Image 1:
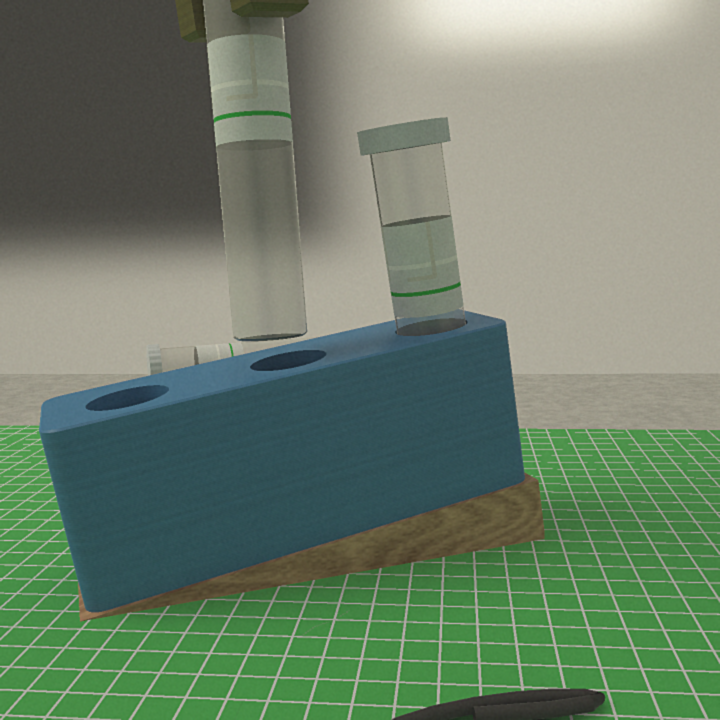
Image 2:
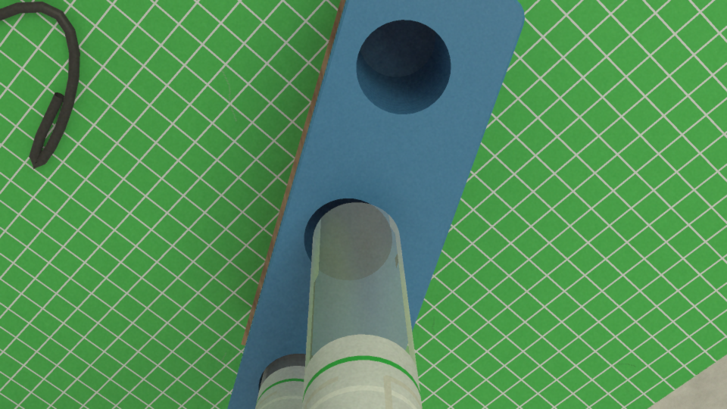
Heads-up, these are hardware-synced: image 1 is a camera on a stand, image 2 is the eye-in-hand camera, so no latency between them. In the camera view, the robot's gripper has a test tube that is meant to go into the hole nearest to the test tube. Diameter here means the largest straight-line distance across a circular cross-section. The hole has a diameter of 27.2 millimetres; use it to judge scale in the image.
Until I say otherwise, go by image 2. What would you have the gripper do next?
Tilt the test tube's tail end 2° left and 8° closer to the camera, pivoting on its tip. Shift the test tube 2.5 mm left and 3.8 mm farther from the camera. Then slide it straight in.
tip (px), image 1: [270, 337]
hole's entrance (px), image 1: [288, 360]
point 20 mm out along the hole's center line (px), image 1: [278, 304]
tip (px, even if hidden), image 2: [356, 239]
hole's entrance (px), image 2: [348, 240]
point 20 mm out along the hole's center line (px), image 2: [346, 266]
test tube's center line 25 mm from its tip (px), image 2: [357, 285]
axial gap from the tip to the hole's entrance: 9.0 mm
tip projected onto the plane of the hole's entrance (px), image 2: [356, 228]
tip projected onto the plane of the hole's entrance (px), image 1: [275, 362]
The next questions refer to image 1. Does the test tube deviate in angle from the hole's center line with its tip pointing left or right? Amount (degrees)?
6° left
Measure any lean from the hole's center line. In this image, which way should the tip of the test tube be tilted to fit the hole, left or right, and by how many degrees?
Right, 6 degrees
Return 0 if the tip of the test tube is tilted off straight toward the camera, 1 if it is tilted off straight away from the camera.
0
